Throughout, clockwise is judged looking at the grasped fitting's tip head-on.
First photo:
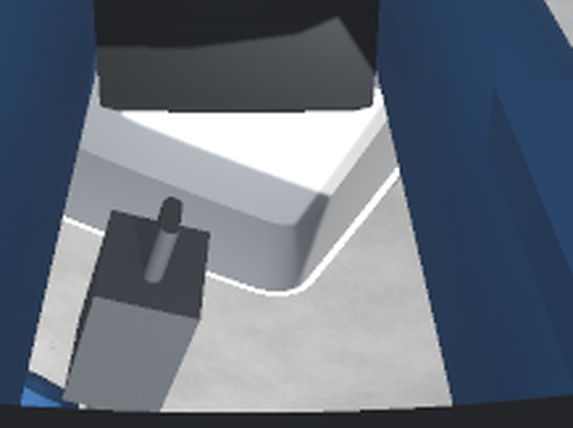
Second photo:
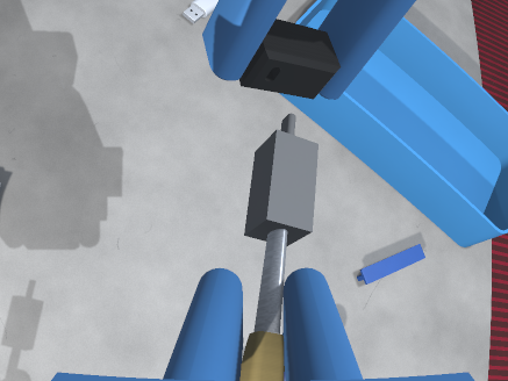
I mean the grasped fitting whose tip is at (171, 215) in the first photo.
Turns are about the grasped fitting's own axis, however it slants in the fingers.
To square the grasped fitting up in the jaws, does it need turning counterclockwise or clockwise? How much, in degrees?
clockwise, 25°
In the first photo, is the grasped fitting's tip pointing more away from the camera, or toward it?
toward
